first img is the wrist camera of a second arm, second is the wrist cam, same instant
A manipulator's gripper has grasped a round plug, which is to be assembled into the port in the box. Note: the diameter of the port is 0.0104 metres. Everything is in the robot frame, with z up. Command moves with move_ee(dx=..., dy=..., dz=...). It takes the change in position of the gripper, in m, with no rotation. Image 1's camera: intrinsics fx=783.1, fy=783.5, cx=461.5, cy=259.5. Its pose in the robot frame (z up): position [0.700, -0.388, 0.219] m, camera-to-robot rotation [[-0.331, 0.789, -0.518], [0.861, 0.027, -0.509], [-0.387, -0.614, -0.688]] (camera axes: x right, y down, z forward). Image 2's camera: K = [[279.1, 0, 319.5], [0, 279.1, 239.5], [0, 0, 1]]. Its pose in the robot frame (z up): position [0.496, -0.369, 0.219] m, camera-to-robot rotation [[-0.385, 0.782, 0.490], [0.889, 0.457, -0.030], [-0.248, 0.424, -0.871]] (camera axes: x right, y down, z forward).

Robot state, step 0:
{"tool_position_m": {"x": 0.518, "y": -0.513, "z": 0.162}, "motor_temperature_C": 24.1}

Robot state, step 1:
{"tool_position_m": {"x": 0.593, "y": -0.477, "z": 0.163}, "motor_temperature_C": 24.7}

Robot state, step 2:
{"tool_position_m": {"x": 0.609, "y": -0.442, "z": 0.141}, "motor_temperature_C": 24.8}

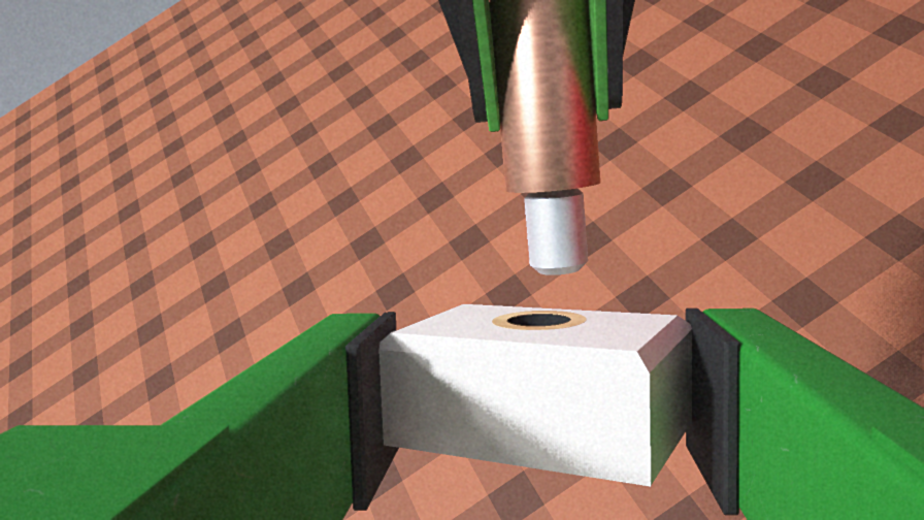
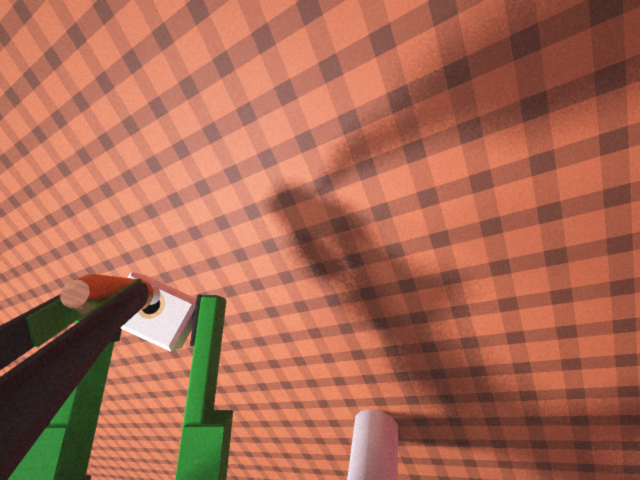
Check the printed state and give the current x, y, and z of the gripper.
{"x": 0.609, "y": -0.442, "z": 0.141}
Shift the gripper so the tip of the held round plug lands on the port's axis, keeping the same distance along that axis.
move_ee(dx=0.004, dy=-0.001, dz=0.004)
